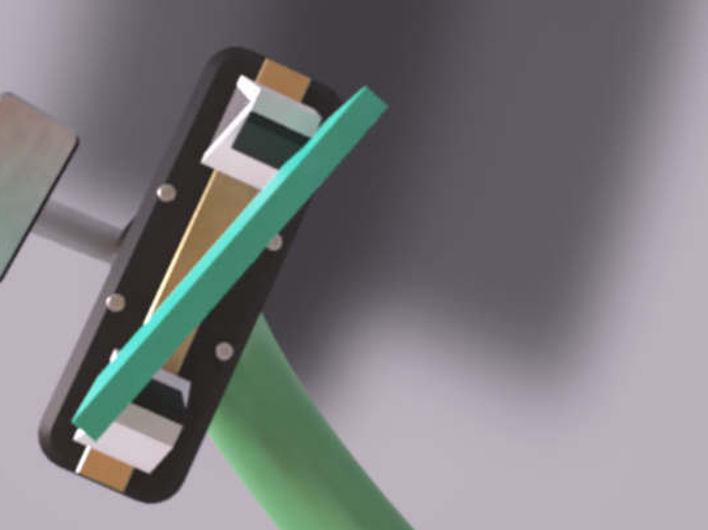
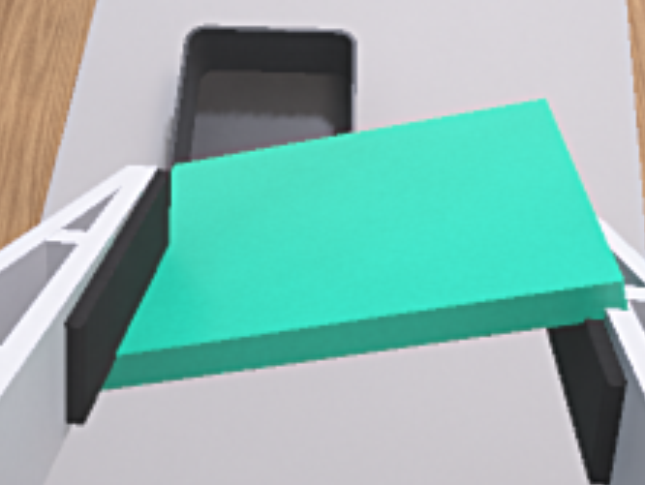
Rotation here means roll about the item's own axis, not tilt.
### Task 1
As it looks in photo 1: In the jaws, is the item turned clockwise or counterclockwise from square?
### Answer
Clockwise
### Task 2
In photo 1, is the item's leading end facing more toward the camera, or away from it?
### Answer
Toward
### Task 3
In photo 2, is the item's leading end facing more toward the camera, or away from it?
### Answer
Away
